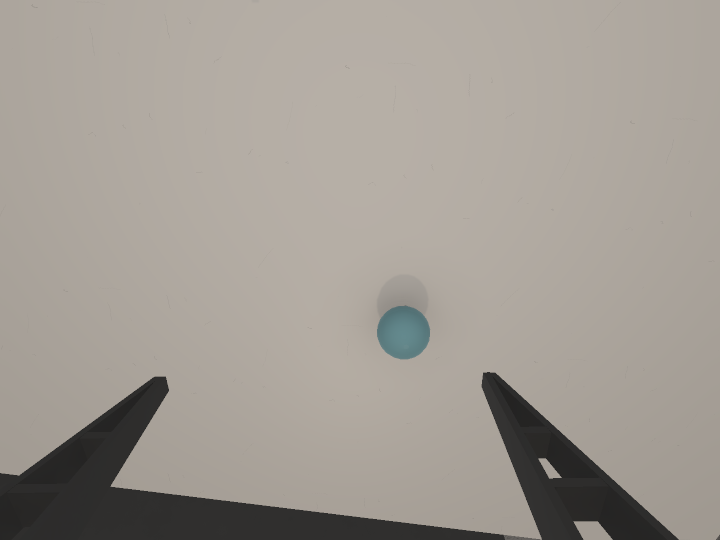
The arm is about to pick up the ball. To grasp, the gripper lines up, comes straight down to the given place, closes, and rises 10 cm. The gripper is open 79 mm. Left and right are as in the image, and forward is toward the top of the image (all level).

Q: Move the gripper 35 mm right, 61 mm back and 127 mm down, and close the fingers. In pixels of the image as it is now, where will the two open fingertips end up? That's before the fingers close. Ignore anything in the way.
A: [337, 333] and [467, 331]

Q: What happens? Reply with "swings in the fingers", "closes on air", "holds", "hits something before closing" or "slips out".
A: holds

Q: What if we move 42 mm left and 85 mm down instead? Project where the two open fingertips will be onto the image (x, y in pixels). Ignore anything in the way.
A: [159, 263] and [334, 260]

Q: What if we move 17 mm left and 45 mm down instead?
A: [177, 303] and [399, 300]
